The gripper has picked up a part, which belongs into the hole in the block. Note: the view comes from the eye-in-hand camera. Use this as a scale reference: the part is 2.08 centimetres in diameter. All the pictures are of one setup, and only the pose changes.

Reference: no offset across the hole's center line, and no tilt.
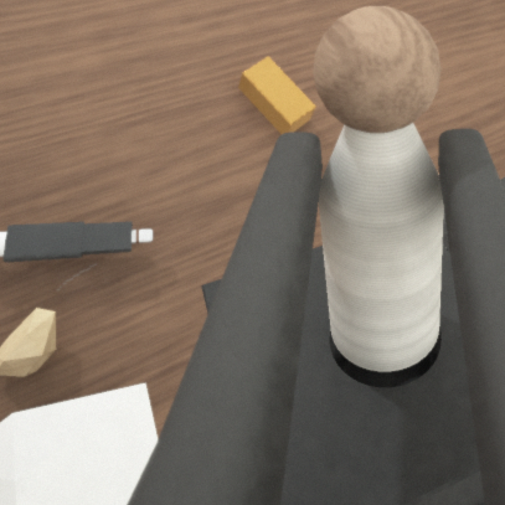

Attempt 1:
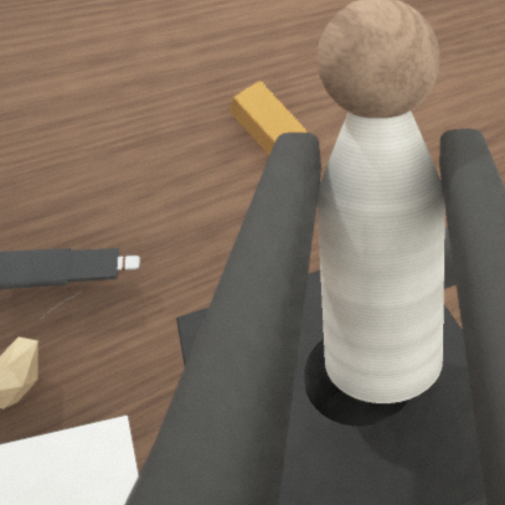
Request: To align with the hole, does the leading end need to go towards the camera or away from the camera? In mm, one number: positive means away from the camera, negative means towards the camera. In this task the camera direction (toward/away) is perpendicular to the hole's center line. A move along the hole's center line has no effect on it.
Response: 4
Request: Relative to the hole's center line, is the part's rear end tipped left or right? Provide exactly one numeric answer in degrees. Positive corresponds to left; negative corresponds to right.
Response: -1
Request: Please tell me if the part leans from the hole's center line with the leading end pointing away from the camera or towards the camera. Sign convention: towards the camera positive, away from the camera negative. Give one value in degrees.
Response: 11
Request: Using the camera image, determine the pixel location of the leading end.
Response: (383, 359)

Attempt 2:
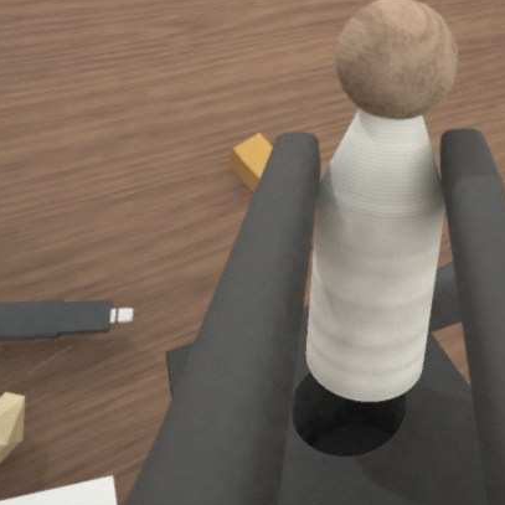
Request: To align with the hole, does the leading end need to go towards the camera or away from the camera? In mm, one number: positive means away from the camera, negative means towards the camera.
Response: 2
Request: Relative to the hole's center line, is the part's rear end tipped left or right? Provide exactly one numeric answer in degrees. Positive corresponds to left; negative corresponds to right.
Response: -8
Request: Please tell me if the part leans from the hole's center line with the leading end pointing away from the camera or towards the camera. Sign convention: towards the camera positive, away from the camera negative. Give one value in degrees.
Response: 3
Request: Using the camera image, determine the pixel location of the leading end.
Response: (364, 356)

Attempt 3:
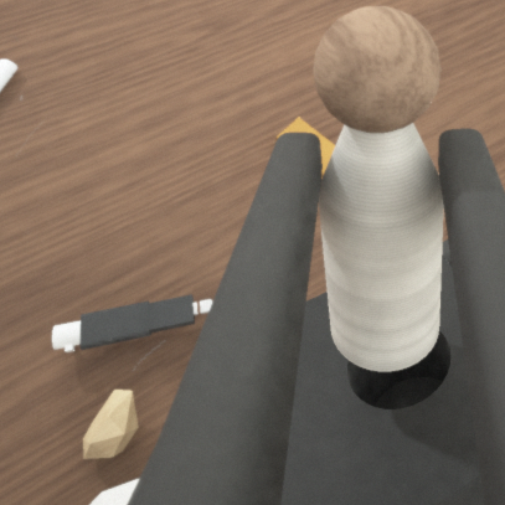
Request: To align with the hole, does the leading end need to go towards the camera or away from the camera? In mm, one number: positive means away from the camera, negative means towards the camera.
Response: 3
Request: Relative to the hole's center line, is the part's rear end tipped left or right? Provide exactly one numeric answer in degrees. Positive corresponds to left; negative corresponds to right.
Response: -10
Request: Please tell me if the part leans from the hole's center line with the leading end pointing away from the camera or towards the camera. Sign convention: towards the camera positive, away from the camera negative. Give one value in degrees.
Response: -7
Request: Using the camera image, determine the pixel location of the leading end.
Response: (384, 323)

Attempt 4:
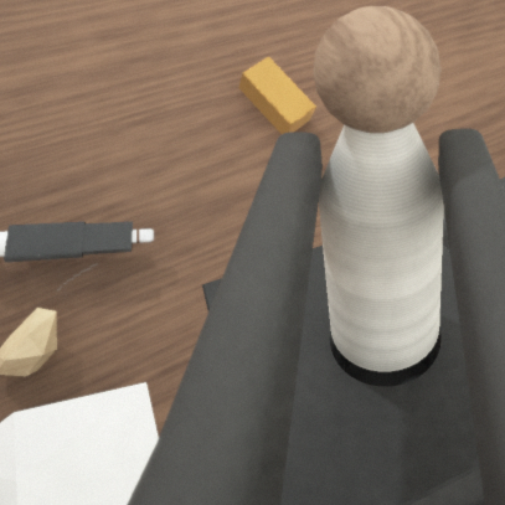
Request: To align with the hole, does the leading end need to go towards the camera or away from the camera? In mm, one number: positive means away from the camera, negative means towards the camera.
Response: 0
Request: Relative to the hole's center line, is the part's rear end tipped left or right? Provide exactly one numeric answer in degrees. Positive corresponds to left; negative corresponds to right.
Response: 0
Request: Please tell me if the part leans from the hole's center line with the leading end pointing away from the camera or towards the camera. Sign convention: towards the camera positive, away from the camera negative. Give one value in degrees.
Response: 0
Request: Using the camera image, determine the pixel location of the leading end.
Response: (384, 323)

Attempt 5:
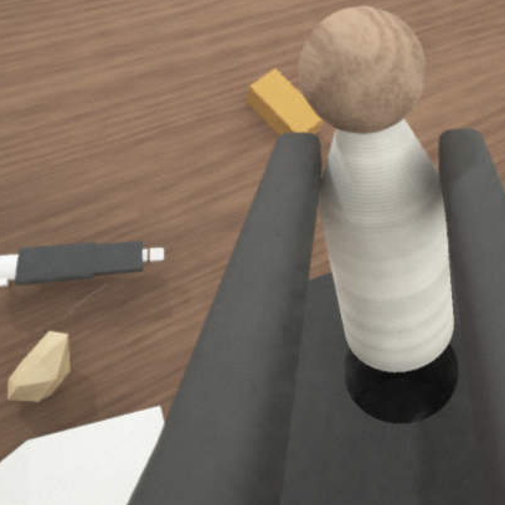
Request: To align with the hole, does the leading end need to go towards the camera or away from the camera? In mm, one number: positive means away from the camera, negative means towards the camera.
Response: -5
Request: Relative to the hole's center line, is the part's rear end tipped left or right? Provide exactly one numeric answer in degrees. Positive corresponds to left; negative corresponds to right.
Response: 3
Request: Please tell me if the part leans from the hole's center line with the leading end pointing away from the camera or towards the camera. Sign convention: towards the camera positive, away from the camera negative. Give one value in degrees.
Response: 0
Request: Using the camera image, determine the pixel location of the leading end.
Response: (399, 324)

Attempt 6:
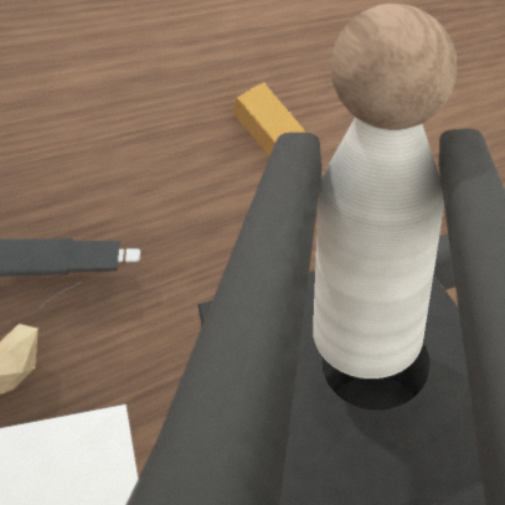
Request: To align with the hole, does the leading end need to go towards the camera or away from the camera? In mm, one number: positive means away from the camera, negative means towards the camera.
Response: 3
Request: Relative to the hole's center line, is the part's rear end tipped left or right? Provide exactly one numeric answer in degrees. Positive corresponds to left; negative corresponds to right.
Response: -3
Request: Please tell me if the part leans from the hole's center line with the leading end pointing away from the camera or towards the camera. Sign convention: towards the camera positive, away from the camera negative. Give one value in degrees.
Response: 0
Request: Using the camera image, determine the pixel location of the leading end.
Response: (368, 331)

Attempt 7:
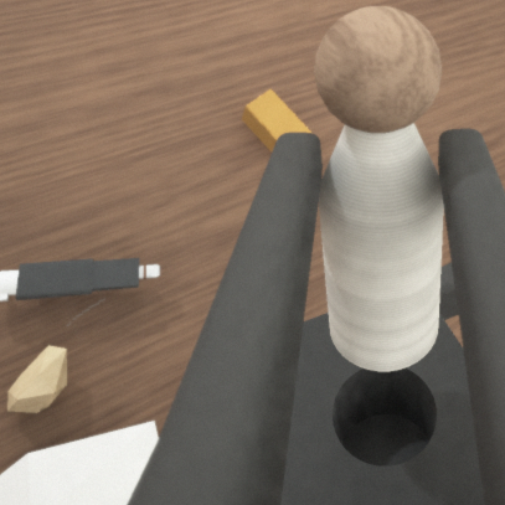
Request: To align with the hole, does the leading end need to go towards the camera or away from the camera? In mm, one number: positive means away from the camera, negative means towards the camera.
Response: -2
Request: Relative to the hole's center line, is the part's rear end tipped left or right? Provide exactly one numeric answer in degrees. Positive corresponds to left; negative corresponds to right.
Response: 0
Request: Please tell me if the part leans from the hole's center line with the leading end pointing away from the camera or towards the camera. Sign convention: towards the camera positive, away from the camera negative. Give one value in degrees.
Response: 0
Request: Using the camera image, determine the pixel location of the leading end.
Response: (383, 323)
